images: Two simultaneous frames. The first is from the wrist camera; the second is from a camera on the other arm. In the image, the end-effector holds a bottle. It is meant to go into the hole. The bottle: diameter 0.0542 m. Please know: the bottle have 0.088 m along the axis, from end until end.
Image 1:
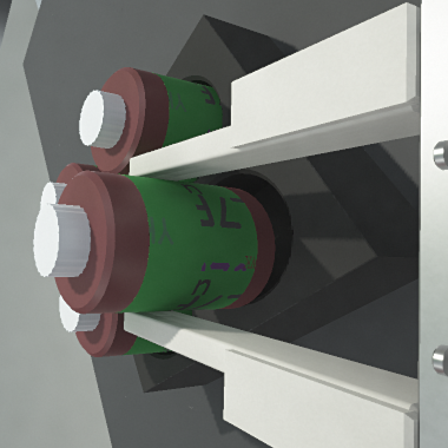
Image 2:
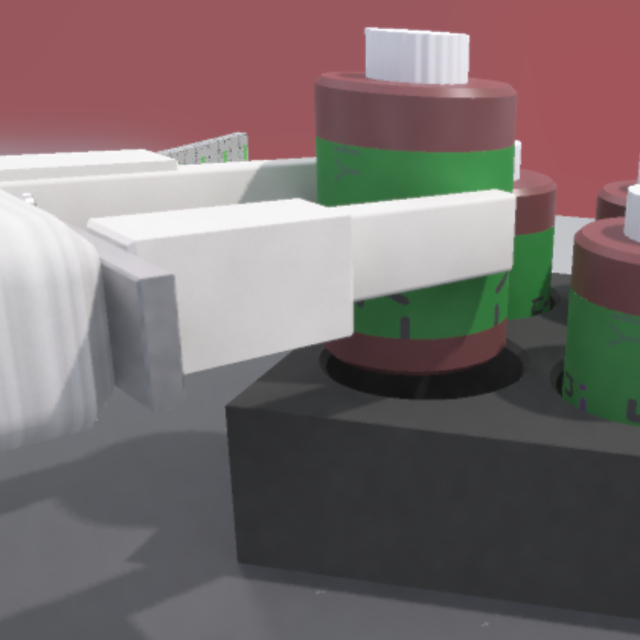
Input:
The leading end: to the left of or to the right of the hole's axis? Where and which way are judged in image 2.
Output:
Left
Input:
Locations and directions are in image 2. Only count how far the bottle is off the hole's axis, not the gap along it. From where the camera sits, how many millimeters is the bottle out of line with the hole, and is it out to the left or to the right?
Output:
3 mm, to the left
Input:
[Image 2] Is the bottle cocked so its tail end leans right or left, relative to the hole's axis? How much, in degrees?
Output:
0°
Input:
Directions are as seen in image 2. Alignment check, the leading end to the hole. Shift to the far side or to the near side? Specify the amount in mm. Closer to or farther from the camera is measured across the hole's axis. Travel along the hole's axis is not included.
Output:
Near side, 4 mm
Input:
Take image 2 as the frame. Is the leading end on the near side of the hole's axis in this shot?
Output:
No
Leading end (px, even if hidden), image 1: (227, 247)
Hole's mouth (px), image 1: (232, 236)
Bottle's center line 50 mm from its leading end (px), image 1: (133, 243)
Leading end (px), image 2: (415, 343)
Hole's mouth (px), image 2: (426, 357)
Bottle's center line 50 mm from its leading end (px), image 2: (416, 176)
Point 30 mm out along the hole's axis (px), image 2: (427, 260)
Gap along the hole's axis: 3 mm
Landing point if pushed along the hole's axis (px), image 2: (415, 352)
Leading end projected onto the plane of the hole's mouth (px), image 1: (231, 247)
